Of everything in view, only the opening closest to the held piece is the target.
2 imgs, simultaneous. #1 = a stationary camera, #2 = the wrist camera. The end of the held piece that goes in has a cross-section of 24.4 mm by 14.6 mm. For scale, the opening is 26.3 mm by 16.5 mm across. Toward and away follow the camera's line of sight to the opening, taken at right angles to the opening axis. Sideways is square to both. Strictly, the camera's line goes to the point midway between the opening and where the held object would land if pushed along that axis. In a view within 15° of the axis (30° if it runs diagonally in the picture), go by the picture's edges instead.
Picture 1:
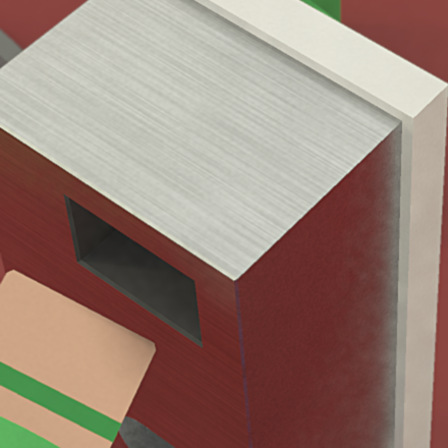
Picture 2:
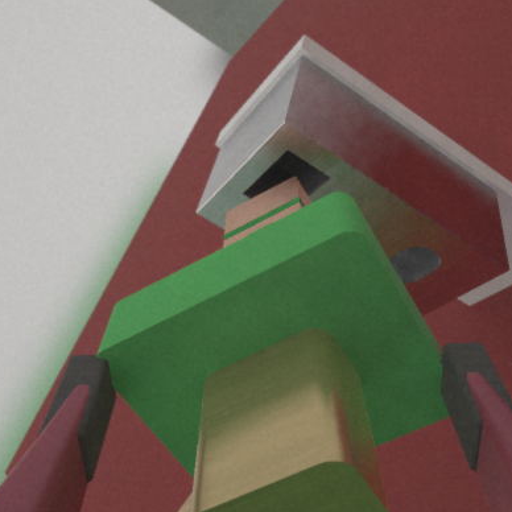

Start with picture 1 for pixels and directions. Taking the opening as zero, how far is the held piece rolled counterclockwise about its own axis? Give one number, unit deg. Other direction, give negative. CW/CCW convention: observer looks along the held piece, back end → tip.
-24

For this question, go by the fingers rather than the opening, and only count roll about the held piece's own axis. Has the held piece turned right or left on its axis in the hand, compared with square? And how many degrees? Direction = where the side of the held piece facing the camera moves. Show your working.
Across its tip, its midline runs from (1, 291) to (139, 363)
Square in the fingers, that would run from (19, 278) to (120, 374)
So it's rolled about 28° left
Final answer: 28 degrees left

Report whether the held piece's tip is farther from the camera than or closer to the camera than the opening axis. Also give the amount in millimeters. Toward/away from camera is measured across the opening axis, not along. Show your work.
Picture 1: tip at (71, 327), opening at (133, 271)
Picture 2: tip at (272, 210), opening at (285, 186)
Let g be the gap along the axis, d the offset away from picture 1's camera, and s the offset downward in picture 1
s ≈ 0.0 mm
In picture 1 it looks 12.4 mm out along the axis: 0.92 g + 0.39 d = 12.4
In picture 2 it looks -2.1 mm across the axis (right is positive): 0.55 d + 0.84 s = -2.1
Solving: g = 15.1 mm, d = -3.8 mm
Final answer: 3.8 mm closer

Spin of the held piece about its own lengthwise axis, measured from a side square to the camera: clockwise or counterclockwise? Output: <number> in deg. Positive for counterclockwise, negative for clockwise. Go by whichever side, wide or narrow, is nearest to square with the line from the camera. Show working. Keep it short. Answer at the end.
Across its tip, its midline runs from (1, 291) to (139, 363)
Square to the camera, that would run from (0, 293) to (140, 361)
So it's rolled about 3° clockwise
Final answer: -3

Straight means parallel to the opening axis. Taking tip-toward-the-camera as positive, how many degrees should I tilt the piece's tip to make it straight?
12 degrees

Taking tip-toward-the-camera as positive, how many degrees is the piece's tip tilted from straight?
-12 degrees
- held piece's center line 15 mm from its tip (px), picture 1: (29, 408)
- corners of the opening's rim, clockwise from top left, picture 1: (66, 197), (192, 281), (200, 344), (78, 262)
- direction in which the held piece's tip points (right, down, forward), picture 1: [0.28, -0.71, 0.65]
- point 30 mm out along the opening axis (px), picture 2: (268, 256)
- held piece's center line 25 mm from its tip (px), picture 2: (274, 255)
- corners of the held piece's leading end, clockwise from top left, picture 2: (229, 210), (294, 176), (315, 211), (251, 243)
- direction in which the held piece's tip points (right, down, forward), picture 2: [0.00, -0.37, 0.93]
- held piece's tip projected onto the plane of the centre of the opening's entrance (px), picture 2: (280, 177)
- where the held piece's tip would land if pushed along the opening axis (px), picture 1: (140, 264)
